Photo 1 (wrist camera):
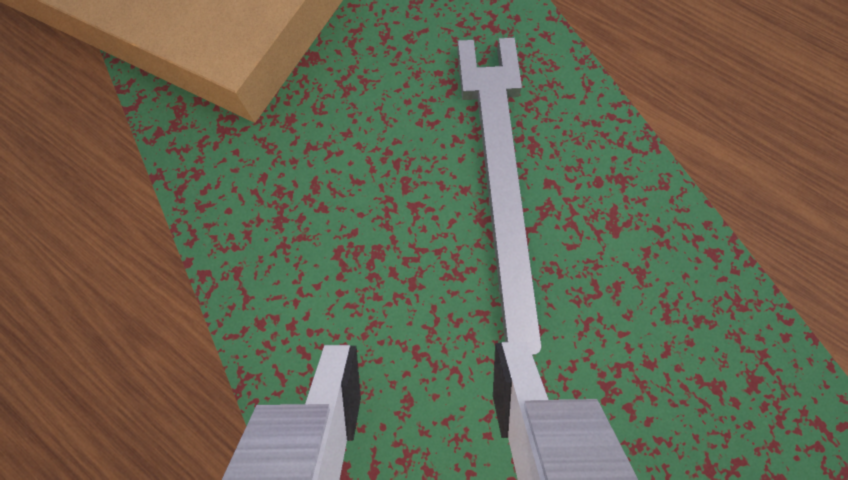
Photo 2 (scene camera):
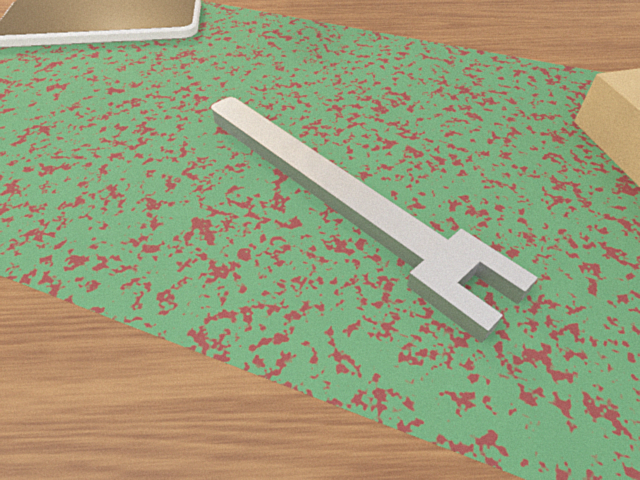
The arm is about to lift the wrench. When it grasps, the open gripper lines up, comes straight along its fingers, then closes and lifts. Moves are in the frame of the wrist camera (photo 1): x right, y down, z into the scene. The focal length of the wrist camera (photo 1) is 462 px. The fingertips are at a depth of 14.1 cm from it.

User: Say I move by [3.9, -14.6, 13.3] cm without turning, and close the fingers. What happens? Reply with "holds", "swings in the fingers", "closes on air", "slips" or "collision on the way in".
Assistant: holds

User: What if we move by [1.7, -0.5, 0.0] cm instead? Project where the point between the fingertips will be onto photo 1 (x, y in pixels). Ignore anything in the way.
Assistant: [482, 354]

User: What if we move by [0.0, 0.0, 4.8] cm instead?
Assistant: [425, 337]
